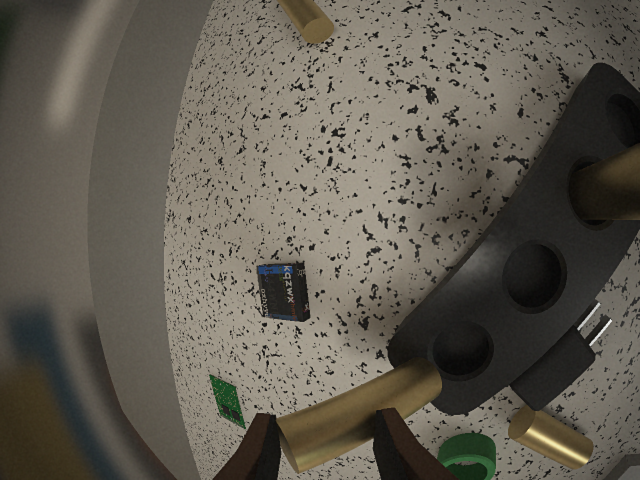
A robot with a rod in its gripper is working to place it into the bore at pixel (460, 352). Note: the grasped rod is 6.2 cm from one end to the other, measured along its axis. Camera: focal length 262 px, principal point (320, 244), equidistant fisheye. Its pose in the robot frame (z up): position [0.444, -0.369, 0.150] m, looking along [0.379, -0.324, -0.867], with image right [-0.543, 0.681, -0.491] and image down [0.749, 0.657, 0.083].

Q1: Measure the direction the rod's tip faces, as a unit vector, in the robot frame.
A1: [-0.40, 0.36, -0.84]

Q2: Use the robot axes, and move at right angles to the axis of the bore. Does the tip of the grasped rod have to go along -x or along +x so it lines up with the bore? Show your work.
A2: Move right ≈ 14.0 mm, along [-0.64, 0.77, 0.00]
Move farther from the camera ≈ -11.4 mm, along [0.77, 0.64, 0.00]
x: 14.0 × -0.64 + -11.4 × 0.77 = -17.7 mm
Answer: -x

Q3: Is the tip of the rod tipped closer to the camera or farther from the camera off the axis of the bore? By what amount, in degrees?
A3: 5° closer

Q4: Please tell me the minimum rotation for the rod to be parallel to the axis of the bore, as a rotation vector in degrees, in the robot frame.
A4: [-22, -24, 0]

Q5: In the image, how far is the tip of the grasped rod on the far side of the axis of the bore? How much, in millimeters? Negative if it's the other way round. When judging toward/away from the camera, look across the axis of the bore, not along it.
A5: +11.4

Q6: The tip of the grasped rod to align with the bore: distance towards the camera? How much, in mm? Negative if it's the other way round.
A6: +11.4

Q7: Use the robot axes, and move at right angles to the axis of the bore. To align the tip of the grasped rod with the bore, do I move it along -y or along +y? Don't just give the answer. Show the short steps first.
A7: Move right ≈ 14.0 mm, along [-0.64, 0.77, 0.00]
Move farther from the camera ≈ -11.4 mm, along [0.77, 0.64, 0.00]
y: 14.0 × 0.77 + -11.4 × 0.64 = 3.5 mm
Answer: +y

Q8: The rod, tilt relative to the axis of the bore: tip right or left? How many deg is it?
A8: 32° right

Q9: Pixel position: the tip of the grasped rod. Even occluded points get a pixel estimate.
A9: (423, 378)

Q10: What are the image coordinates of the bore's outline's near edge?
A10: (465, 325)

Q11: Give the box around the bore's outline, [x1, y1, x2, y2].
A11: [431, 325, 489, 377]

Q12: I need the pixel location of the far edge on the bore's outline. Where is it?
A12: (455, 377)

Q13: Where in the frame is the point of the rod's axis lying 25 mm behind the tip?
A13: (377, 405)

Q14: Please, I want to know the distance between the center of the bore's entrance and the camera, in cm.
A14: 11.7 cm

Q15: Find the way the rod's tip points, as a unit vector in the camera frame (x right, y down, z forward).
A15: [0.88, -0.13, 0.46]

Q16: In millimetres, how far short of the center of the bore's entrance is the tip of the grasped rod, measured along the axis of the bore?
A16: 5.7 mm

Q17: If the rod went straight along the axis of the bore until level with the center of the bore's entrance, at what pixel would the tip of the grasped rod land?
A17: (425, 371)

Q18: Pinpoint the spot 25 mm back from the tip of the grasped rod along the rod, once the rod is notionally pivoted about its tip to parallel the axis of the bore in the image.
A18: (410, 415)
